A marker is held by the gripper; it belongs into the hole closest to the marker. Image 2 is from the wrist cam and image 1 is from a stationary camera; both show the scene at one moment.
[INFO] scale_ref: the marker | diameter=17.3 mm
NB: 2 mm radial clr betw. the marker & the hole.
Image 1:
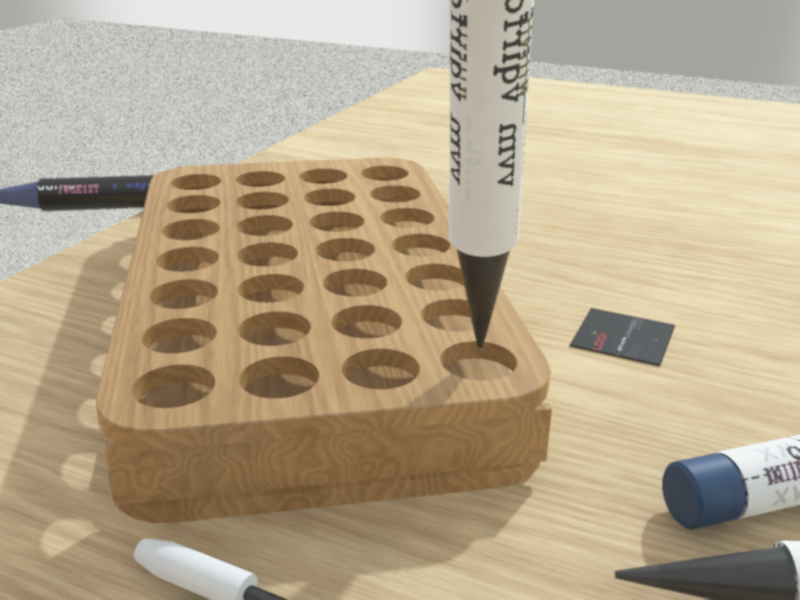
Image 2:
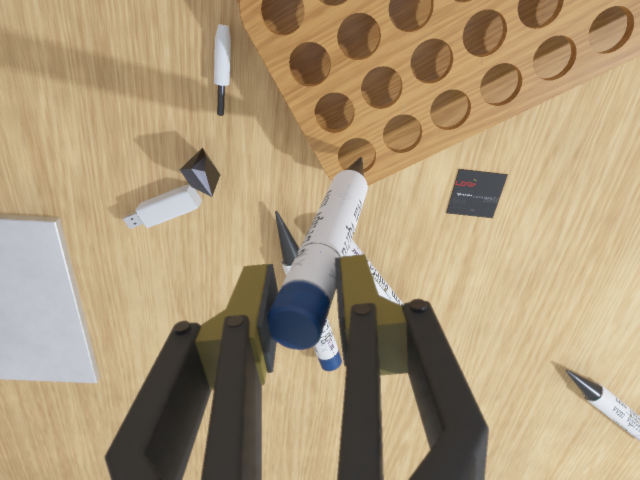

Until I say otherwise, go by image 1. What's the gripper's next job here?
Swing the marker's tail end 13° farther from the camera, pivoting on its leading end. Shift the marker 1.9 mm closer to the camera. Then push it straight in.
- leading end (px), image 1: (480, 345)
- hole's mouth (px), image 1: (478, 360)
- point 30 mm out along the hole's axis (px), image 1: (484, 260)
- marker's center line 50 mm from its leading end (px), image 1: (485, 191)
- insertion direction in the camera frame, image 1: [-0.01, 0.89, 0.45]
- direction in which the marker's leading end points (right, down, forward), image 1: [0.03, 0.77, 0.63]
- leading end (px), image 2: (360, 158)
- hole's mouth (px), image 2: (356, 156)
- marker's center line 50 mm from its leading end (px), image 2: (344, 198)
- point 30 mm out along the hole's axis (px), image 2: (361, 177)
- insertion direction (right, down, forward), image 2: [0.00, -0.50, 0.86]
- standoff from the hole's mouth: 3.5 mm
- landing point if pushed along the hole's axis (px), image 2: (360, 156)
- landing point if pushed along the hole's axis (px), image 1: (479, 356)
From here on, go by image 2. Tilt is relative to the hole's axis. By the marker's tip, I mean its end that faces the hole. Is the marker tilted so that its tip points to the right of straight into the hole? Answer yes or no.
yes
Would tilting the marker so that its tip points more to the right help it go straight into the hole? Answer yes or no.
no
